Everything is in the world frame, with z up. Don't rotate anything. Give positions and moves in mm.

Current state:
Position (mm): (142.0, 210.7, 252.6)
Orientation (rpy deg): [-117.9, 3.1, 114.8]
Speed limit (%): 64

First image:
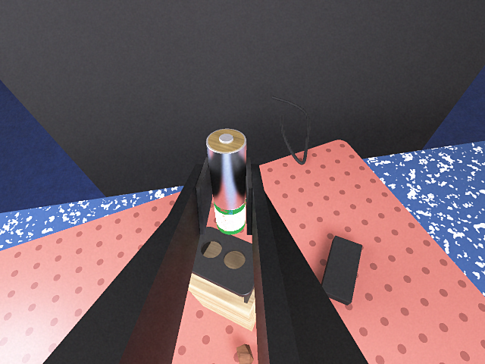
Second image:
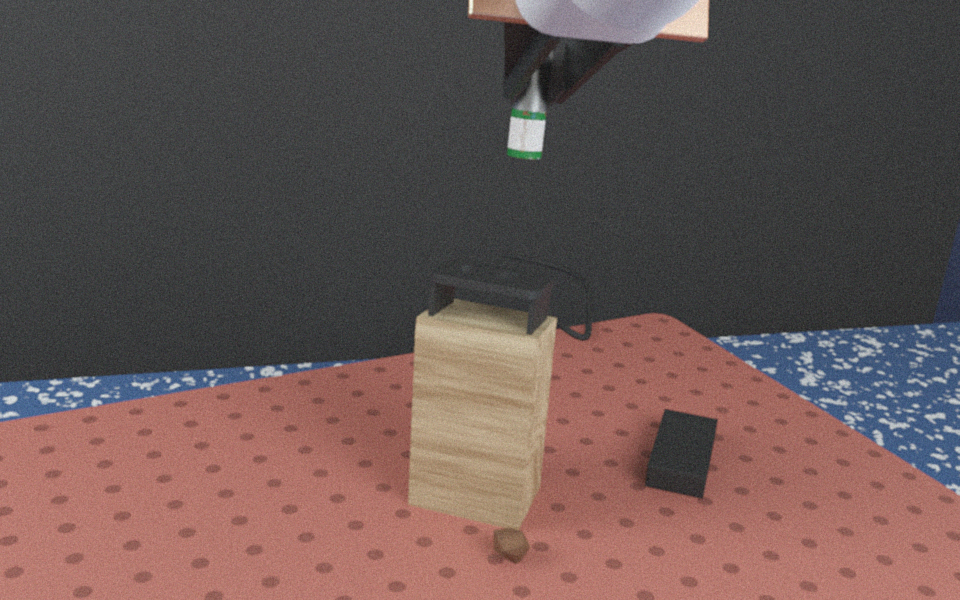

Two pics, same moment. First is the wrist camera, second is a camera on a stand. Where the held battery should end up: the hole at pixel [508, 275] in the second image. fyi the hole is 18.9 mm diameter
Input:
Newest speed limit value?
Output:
64%

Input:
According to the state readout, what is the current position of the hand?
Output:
(142.0, 210.7, 252.6)
